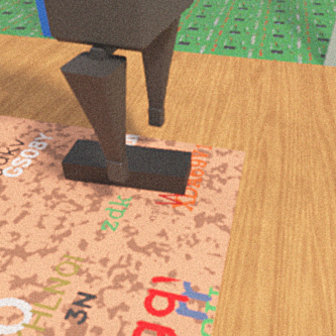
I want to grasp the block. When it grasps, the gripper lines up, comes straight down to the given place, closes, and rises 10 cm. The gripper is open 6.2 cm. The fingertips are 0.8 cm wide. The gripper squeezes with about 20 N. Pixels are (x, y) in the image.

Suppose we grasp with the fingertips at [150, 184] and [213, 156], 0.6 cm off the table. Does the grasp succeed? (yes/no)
no
